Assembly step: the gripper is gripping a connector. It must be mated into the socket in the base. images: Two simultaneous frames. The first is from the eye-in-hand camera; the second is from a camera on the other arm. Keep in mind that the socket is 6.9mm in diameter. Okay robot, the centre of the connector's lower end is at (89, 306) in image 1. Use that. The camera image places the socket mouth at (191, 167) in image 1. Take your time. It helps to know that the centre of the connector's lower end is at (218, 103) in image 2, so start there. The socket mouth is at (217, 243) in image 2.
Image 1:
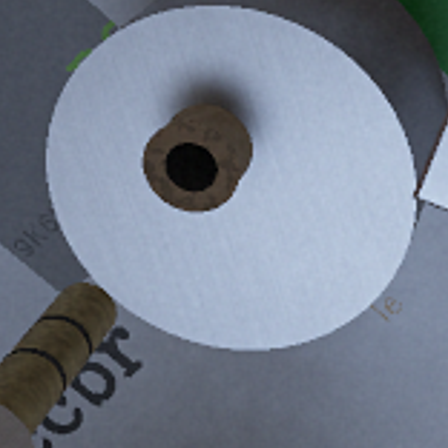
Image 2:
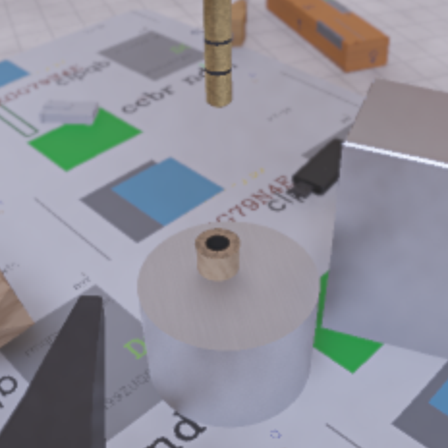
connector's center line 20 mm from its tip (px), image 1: (19, 394)
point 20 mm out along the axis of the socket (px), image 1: (146, 222)
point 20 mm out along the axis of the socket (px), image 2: (215, 184)
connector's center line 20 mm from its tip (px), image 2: (217, 25)
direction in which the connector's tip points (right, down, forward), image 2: [0.00, 0.79, 0.61]
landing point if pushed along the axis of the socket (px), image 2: (222, 243)
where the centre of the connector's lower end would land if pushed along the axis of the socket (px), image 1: (200, 167)
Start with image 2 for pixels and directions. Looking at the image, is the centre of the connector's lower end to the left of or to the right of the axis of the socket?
right
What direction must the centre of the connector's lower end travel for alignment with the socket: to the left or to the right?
left
